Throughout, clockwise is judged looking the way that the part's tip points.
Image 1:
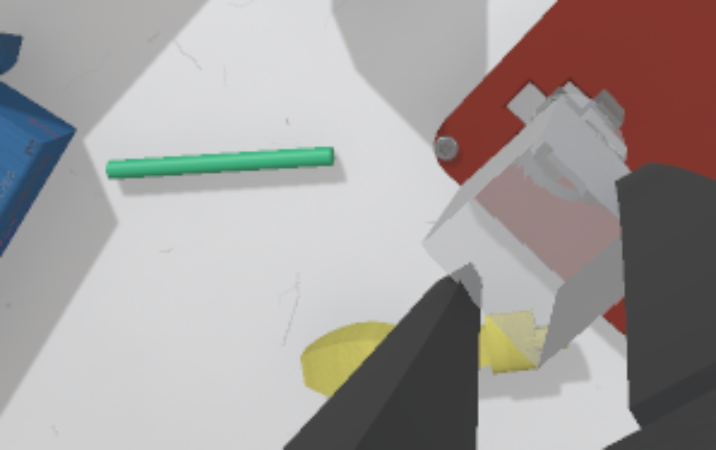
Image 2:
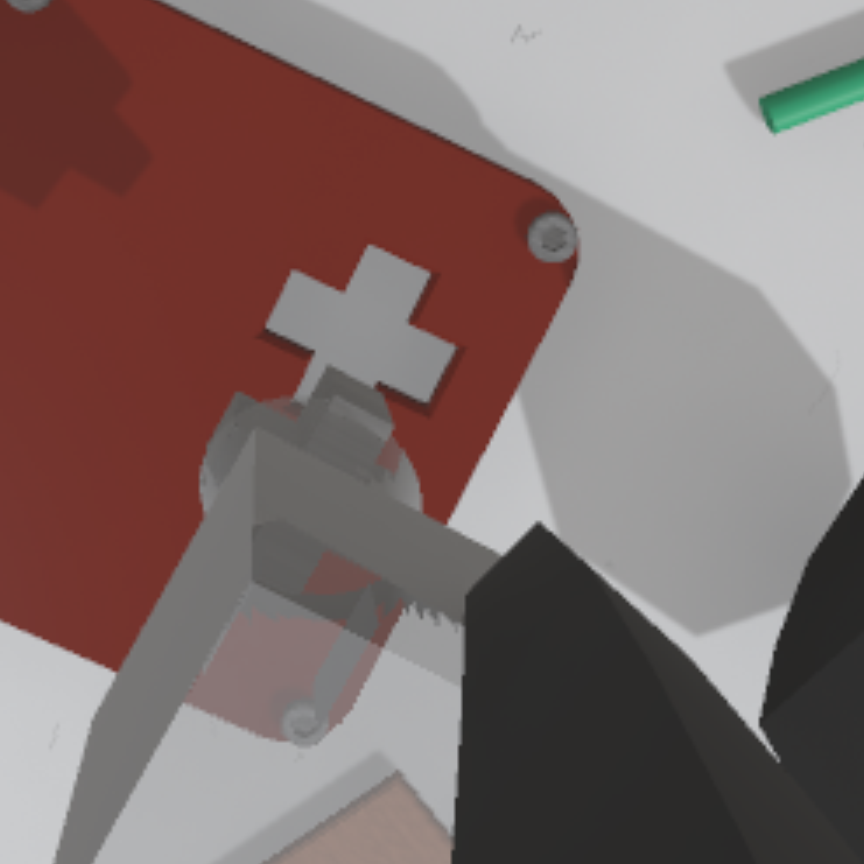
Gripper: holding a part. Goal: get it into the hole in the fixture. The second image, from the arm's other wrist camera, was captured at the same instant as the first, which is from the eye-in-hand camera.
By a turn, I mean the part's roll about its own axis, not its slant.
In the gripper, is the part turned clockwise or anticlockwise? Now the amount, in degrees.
Anticlockwise, 13°

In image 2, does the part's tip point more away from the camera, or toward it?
Away
